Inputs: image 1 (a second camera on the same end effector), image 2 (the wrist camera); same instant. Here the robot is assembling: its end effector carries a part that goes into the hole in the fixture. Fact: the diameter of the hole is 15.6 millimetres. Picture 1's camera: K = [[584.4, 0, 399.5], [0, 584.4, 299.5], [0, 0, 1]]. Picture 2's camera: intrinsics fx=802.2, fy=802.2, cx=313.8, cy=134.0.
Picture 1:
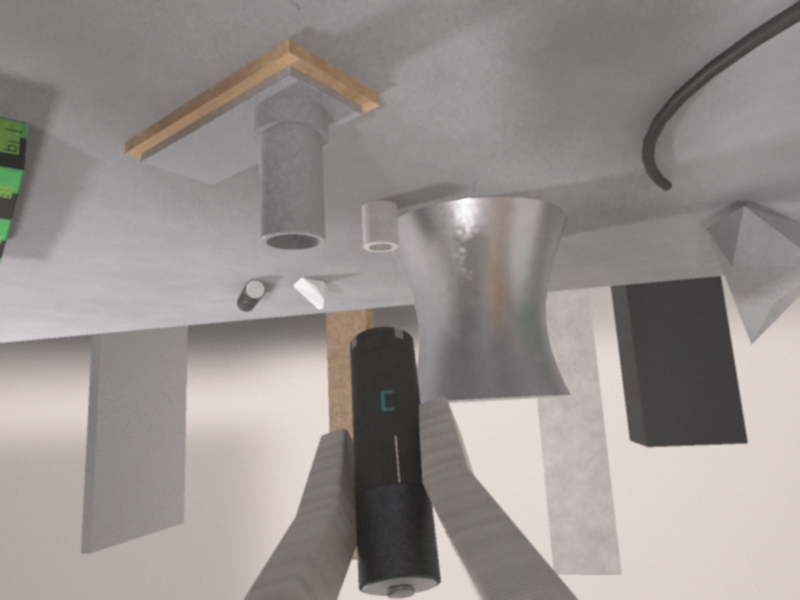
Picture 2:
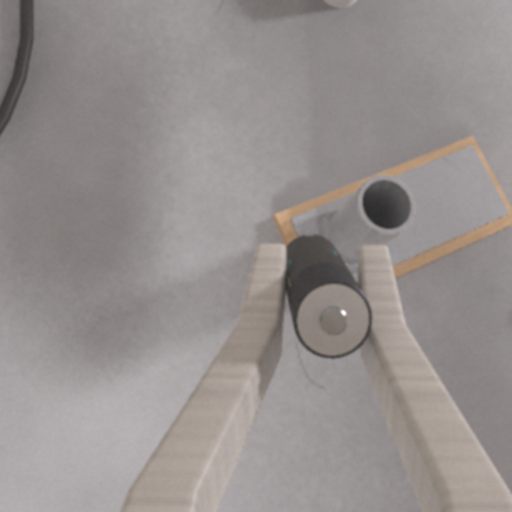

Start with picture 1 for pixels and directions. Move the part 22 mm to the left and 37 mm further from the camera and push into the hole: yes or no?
No. Tilt the part's tail end 26.3° further from the camera, pivoting on its leading end. Then make that move, and guide it straight in.
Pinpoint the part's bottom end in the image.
(381, 343)
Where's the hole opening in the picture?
(293, 242)
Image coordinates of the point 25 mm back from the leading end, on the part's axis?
(389, 449)
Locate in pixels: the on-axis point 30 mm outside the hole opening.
(295, 344)
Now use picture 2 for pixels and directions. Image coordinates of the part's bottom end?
(310, 263)
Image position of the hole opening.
(386, 204)
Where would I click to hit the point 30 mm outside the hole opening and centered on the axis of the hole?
(422, 171)
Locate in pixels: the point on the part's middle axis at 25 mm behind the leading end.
(320, 287)
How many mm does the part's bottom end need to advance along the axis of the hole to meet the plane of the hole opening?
35 mm
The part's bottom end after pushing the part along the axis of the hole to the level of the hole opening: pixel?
(280, 292)
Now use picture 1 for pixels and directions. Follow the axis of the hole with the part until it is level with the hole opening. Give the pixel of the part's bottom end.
(375, 194)
